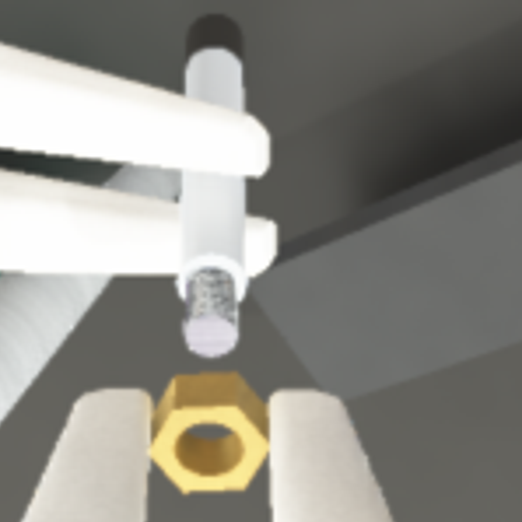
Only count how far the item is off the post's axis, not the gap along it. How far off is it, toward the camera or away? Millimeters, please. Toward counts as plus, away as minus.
+11.4 mm

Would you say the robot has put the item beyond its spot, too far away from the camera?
No
